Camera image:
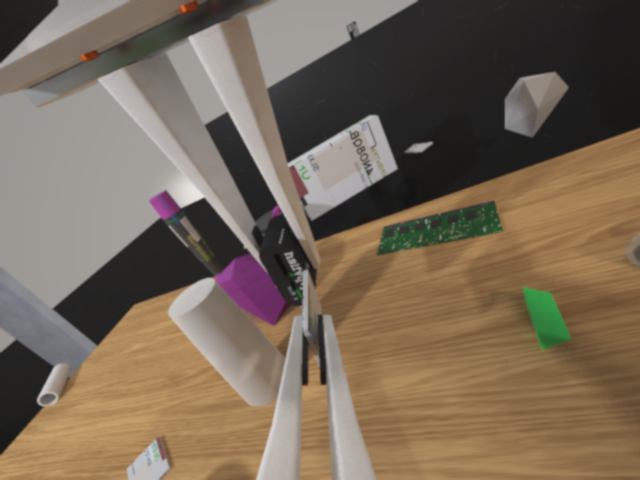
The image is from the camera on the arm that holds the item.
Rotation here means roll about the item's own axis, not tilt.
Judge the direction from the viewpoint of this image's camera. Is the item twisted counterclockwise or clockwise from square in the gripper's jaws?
counterclockwise

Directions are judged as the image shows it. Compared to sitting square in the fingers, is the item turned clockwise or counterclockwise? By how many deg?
counterclockwise, 15 degrees

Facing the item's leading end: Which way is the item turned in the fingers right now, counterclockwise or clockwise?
clockwise

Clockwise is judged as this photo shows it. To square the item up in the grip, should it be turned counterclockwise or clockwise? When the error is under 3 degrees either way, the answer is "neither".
clockwise
